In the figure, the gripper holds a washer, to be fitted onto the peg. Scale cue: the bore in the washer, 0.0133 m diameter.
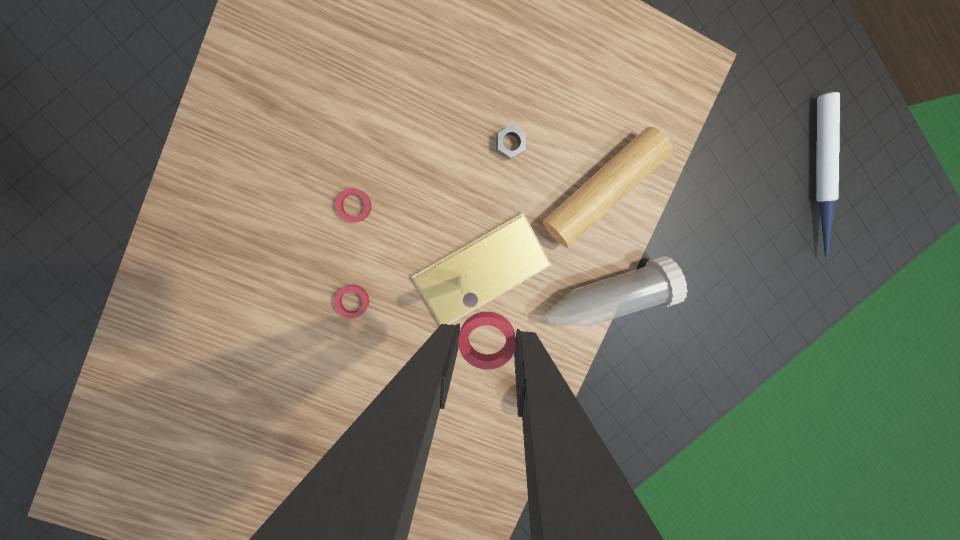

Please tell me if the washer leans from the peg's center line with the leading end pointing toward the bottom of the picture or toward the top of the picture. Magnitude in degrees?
8 deg up

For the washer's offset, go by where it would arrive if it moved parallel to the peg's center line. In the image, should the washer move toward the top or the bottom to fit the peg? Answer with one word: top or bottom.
top

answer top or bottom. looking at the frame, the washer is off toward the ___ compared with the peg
bottom

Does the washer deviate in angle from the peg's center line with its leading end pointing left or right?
Right

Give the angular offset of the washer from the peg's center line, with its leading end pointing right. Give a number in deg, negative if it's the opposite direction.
9
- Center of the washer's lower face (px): (487, 337)
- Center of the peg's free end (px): (470, 300)
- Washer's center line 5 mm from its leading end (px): (486, 343)
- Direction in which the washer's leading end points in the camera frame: [0.06, -0.26, 0.96]

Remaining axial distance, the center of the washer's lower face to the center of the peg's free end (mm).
Can't tell exactly from nearly end-on: probably 25 to 44 mm. A side view would help.
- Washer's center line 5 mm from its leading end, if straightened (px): (489, 341)
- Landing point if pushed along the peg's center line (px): (477, 310)
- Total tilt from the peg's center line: 12 deg
